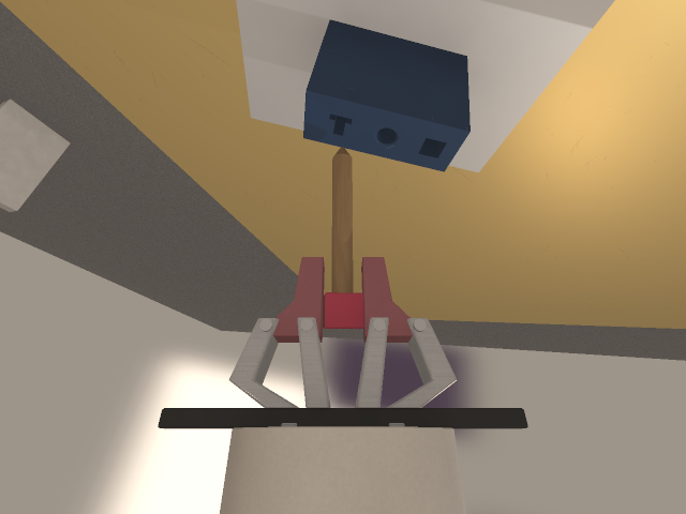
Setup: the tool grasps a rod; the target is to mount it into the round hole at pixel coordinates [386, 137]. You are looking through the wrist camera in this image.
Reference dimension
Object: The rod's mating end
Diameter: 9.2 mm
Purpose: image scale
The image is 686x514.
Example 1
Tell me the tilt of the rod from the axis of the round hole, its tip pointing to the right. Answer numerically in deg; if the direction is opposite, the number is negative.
-10

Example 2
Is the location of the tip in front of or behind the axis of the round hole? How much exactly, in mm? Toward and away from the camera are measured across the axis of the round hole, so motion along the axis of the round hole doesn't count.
Behind, 3.8 mm
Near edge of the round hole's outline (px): [388, 129]
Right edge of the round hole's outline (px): [396, 139]
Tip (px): [342, 148]

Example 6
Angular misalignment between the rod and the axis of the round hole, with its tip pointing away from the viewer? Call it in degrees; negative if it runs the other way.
-15
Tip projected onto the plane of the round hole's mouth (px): [345, 136]
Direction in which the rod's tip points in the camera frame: [0.00, -0.98, 0.22]
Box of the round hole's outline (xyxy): [376, 129, 396, 145]
